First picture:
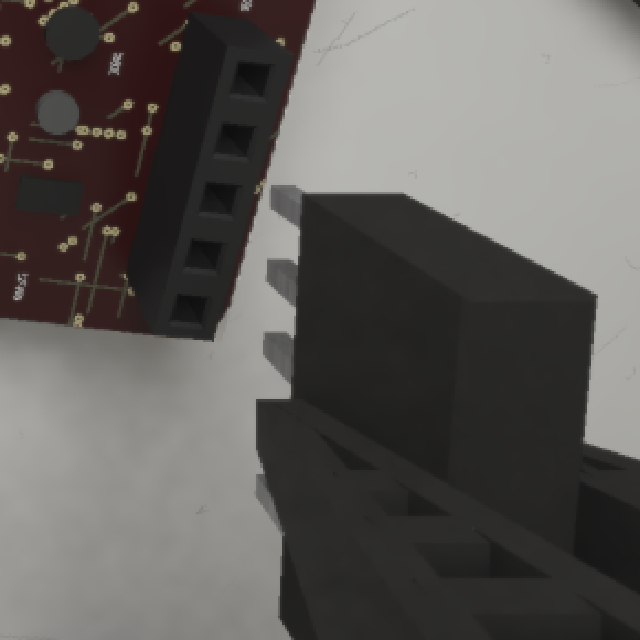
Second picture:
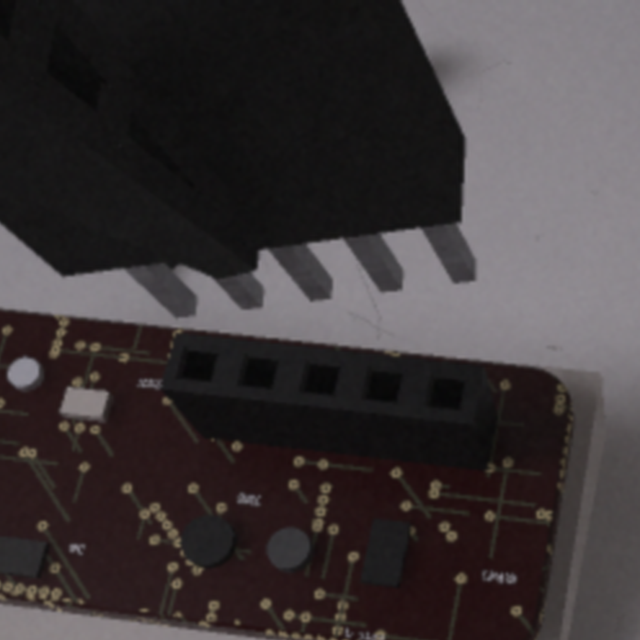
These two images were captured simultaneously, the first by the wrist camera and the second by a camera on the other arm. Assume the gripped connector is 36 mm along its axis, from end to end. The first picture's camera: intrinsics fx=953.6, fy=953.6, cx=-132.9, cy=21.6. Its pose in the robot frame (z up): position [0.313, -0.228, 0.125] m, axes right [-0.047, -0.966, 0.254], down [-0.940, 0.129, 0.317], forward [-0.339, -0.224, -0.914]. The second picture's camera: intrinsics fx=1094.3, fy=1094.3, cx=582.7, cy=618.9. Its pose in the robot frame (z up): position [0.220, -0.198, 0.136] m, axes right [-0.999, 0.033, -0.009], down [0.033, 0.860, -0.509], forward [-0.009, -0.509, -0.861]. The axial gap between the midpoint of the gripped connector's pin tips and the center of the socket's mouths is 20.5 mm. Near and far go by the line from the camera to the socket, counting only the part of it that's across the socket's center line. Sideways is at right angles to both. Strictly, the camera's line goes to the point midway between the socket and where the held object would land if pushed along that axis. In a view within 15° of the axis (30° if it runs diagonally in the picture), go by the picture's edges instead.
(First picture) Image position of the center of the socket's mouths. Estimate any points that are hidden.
[220, 201]
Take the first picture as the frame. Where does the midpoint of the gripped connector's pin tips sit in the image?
[274, 343]
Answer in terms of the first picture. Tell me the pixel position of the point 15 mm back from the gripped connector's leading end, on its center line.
[347, 419]
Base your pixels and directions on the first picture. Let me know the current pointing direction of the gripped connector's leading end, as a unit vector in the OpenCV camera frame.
[-0.01, -0.12, 0.99]
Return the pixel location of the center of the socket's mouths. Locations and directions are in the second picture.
[321, 377]
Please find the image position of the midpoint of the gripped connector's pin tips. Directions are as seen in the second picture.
[321, 290]
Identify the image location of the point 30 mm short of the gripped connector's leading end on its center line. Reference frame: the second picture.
[155, 81]
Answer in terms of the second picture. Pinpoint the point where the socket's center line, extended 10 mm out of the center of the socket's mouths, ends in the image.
[297, 335]
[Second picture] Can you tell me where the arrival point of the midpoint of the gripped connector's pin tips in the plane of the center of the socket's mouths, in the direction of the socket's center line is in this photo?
[367, 383]
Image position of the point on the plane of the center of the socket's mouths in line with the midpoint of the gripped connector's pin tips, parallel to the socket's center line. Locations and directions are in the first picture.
[208, 243]
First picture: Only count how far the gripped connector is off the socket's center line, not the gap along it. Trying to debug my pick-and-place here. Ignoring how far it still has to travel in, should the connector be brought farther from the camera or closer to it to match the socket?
Closer
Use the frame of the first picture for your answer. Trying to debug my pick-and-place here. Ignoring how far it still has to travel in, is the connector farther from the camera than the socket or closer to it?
Farther
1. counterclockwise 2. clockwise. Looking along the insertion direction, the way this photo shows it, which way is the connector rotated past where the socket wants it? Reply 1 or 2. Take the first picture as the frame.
1
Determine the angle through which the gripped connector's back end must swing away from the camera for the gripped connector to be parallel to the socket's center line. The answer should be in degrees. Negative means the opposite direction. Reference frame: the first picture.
8
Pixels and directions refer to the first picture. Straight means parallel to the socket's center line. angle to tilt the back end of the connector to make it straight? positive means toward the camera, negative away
-8°
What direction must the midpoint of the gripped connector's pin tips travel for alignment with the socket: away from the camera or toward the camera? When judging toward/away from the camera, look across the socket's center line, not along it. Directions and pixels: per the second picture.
away
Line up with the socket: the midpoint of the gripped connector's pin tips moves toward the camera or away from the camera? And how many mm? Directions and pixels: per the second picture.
away, 4 mm
